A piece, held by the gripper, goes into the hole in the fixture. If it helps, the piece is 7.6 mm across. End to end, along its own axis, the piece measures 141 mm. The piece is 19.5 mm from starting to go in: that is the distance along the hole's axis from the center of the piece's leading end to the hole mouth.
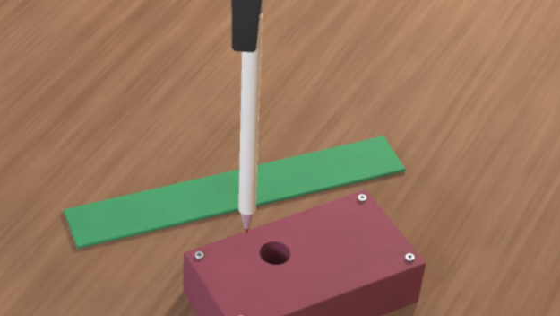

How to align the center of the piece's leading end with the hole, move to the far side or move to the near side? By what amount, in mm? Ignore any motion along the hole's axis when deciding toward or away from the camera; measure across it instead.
far side, 6.8 mm
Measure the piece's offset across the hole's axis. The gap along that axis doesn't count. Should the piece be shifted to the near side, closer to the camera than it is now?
No
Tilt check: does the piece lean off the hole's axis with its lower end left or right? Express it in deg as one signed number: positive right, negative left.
1
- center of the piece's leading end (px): (246, 233)
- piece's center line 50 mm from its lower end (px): (248, 154)
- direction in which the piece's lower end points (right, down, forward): [0.05, 0.71, 0.70]
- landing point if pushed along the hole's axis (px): (244, 261)
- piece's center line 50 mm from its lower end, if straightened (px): (251, 154)
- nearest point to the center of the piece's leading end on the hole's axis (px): (277, 224)
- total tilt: 1°
